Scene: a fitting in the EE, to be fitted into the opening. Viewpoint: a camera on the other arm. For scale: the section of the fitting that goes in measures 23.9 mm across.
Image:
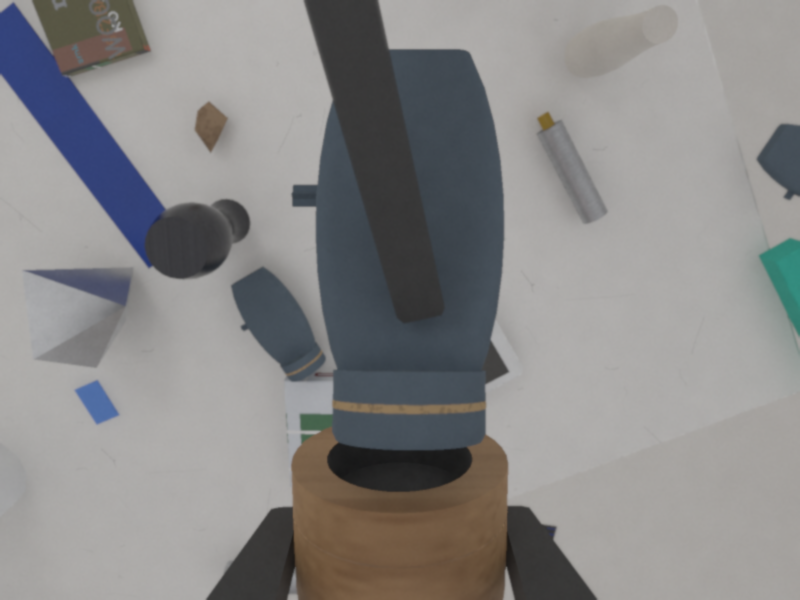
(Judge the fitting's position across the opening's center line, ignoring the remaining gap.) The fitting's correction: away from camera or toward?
Away from the camera.
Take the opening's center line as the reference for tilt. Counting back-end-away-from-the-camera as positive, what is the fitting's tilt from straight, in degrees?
16 degrees
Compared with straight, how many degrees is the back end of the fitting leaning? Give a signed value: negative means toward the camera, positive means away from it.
+16°
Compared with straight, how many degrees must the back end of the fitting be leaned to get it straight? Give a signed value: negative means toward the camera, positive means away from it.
-16°
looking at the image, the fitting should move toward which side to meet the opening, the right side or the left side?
the left side
